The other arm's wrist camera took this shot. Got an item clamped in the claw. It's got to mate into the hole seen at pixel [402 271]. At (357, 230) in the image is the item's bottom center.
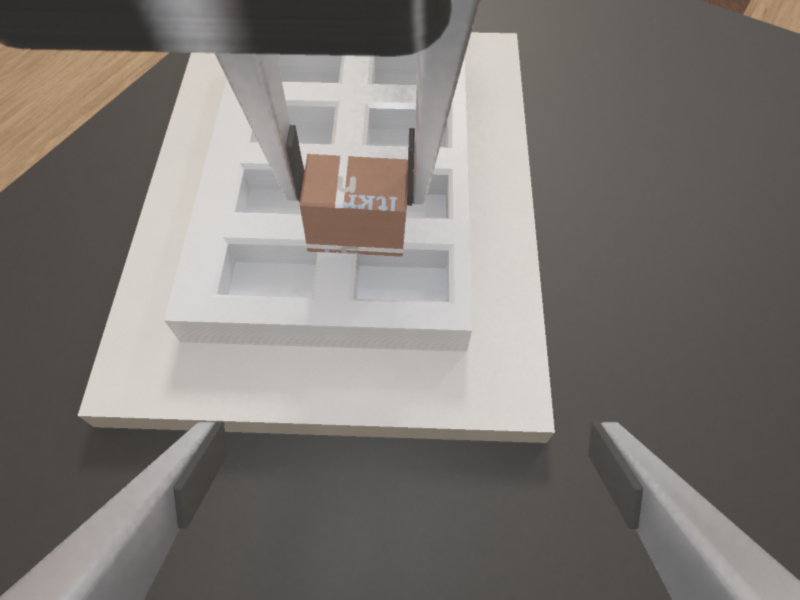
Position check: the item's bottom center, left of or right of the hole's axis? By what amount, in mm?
left, 17.3 mm
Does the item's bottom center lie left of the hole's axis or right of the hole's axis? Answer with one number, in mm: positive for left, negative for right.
17.3
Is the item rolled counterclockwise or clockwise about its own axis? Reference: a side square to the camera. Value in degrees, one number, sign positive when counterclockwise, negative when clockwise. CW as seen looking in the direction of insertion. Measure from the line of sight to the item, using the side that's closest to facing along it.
-6
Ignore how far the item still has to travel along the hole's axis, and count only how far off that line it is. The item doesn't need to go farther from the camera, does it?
No, it doesn't.
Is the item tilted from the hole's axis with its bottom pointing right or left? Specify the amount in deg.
left, 2°
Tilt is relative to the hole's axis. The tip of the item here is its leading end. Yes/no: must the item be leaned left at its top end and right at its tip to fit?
yes
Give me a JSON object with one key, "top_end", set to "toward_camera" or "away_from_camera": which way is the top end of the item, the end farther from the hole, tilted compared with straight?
{"top_end": "toward_camera"}
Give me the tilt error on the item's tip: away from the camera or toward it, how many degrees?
Away from the camera, 2°
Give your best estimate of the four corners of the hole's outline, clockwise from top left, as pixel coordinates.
(357, 245), (449, 247), (449, 299), (353, 296)
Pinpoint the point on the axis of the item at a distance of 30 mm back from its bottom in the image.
(355, 181)
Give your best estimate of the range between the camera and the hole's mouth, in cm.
24.4 cm
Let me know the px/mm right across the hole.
2.5
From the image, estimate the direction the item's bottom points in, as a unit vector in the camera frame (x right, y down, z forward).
[-0.04, 0.47, 0.88]
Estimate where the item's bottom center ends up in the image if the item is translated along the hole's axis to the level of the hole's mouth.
(358, 247)
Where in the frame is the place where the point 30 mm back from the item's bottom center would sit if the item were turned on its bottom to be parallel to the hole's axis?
(352, 180)
